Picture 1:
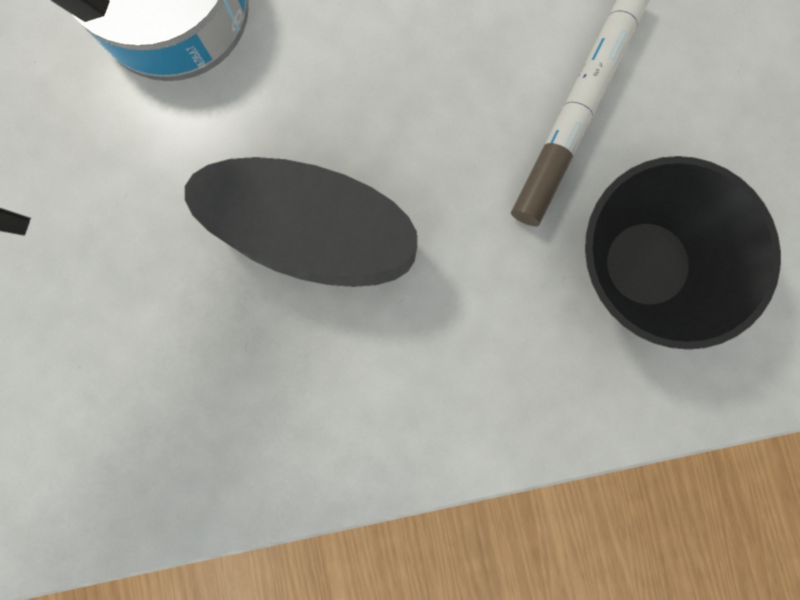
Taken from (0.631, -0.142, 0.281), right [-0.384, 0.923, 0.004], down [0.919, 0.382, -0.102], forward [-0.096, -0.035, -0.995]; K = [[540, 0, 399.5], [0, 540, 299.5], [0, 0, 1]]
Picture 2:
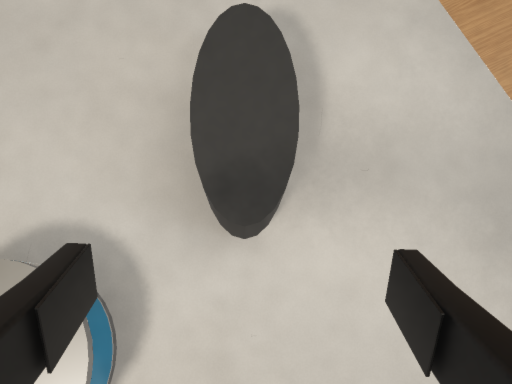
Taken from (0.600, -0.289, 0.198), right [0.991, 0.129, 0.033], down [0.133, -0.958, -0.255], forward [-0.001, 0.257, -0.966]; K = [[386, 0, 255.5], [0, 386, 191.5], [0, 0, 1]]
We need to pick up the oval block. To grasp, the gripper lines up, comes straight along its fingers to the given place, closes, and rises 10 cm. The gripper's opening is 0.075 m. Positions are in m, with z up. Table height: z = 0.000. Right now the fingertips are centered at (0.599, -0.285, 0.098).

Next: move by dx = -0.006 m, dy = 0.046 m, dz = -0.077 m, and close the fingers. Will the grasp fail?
No.

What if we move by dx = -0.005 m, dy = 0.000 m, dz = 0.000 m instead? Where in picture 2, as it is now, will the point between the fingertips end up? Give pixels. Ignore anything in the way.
(225, 271)

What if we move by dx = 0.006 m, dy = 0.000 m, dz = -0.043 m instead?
(258, 281)

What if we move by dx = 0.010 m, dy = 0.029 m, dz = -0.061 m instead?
(276, 215)
